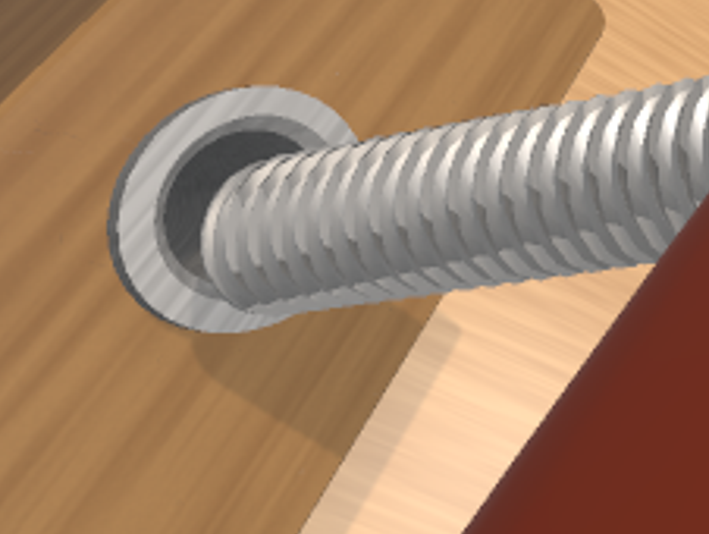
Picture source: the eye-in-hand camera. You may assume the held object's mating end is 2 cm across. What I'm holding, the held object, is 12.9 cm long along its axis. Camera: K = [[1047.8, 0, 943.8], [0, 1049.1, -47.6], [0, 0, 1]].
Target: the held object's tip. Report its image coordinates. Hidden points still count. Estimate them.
(271, 236)
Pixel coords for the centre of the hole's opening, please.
(256, 206)
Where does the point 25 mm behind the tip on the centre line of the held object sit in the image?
(427, 210)
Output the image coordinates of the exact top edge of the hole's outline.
(270, 129)
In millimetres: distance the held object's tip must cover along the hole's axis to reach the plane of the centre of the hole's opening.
14 mm
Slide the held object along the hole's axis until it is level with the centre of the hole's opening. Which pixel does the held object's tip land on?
(210, 234)
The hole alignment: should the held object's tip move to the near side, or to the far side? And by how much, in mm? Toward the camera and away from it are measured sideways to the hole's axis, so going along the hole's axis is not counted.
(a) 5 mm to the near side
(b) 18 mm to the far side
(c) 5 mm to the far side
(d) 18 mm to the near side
c
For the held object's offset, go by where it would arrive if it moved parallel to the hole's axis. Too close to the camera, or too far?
Too close.
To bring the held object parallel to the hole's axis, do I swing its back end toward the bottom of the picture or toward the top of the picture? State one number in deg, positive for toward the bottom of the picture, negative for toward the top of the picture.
7.8
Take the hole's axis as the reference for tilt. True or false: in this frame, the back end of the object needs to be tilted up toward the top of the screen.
False
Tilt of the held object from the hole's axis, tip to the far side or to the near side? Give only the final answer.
near side
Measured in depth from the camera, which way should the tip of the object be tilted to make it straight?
Away from the camera
